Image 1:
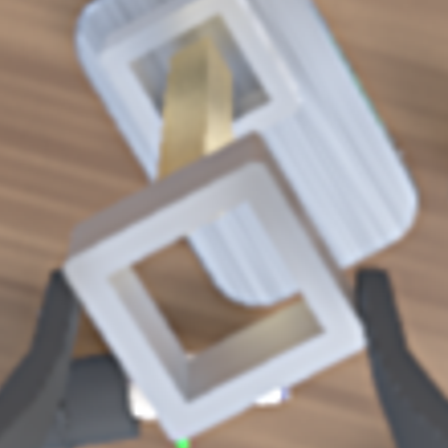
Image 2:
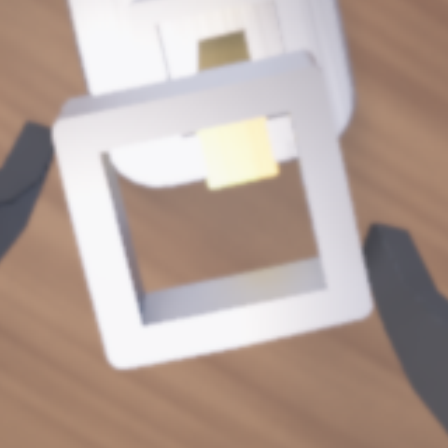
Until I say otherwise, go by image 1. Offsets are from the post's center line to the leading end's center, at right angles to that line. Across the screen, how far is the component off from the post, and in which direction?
2.7 mm to the right
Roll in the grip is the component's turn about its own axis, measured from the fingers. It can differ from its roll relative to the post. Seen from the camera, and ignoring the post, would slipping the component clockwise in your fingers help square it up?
Yes
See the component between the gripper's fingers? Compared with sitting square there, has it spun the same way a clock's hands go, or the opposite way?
It has spun the opposite way to a clock's hands, by 30°.
